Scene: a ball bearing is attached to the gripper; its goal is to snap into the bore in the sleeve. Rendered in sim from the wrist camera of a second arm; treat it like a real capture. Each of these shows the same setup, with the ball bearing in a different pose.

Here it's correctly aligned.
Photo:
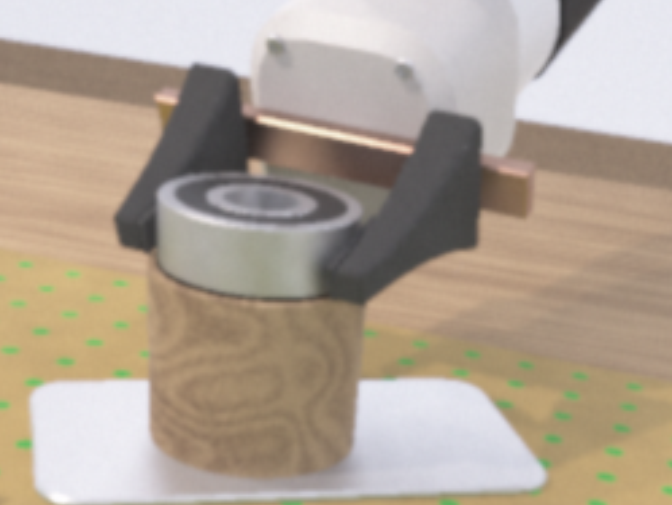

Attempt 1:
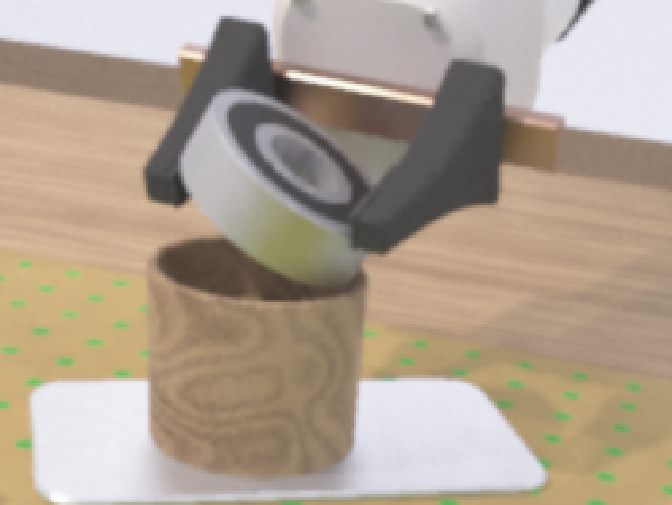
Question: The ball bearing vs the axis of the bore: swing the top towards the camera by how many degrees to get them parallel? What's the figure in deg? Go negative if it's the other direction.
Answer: -13
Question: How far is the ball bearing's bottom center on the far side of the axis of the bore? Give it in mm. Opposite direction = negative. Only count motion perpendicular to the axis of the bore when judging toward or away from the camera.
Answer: 1.6
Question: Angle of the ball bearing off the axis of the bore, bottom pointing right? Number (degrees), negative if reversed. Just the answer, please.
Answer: -28
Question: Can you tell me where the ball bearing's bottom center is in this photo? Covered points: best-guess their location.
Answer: (271, 214)
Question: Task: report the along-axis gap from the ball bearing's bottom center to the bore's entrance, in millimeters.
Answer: 12.0

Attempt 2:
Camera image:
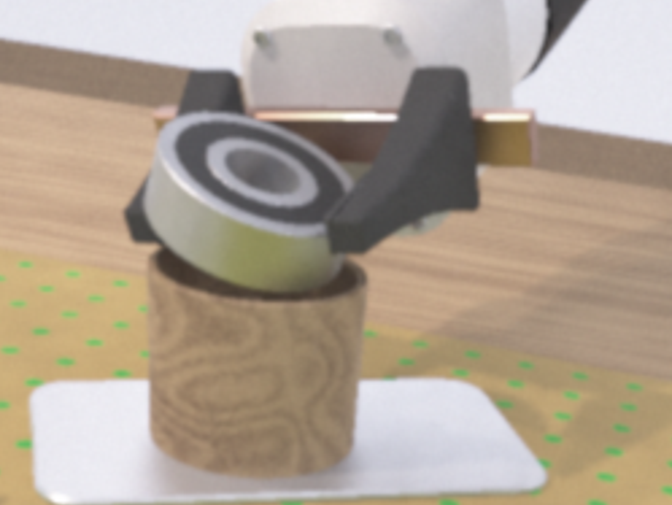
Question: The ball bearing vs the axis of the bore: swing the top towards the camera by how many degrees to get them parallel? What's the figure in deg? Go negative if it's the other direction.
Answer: -15
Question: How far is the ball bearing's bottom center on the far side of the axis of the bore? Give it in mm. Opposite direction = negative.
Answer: -0.4
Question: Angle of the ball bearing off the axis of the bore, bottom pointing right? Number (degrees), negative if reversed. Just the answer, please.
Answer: -13
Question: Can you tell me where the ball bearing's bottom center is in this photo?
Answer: (245, 228)
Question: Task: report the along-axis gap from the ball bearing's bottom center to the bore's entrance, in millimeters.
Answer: 8.8

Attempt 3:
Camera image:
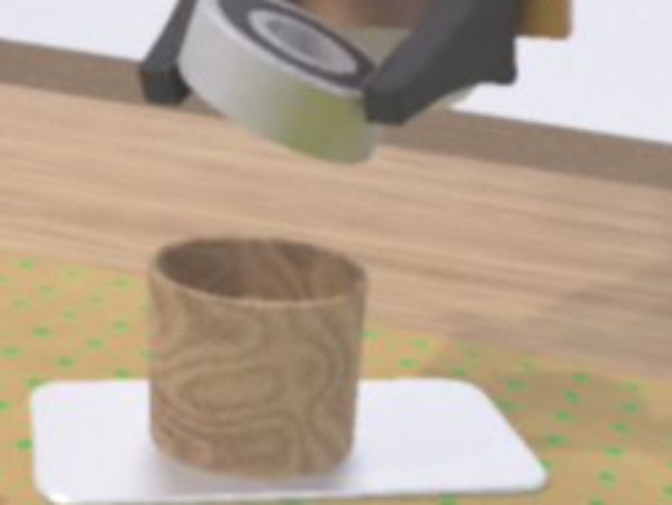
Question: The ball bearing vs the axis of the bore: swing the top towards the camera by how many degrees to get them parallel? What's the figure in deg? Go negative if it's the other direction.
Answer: -8
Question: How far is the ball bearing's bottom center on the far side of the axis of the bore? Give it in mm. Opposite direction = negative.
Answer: 5.9
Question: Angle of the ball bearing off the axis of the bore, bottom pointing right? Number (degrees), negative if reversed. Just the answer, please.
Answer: -19
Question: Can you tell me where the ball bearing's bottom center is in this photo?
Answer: (278, 105)
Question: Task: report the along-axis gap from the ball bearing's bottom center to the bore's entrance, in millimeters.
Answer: 34.5

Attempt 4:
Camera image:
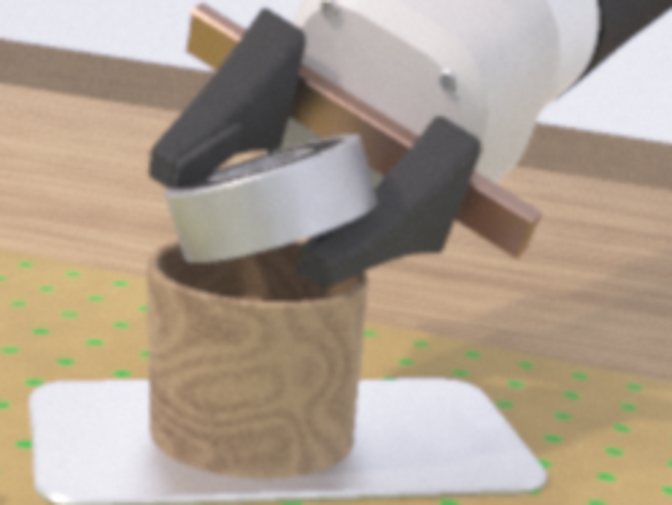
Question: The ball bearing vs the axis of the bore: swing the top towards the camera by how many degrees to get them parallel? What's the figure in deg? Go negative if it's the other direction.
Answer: 8
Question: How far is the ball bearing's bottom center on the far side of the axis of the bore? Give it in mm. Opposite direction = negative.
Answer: 1.8
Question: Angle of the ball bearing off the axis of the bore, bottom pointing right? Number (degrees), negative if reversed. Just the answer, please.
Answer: 21
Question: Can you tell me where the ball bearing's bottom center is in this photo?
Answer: (281, 229)
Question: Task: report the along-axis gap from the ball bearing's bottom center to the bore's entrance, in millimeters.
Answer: 8.7
